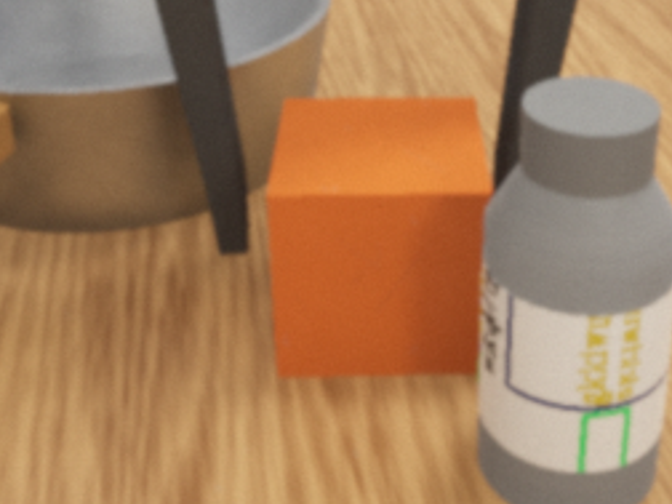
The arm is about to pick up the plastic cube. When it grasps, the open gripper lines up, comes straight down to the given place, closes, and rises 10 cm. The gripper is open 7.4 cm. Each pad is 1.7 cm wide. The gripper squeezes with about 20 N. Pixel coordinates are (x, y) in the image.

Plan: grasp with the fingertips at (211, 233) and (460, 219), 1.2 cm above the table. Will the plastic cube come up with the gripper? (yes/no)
no
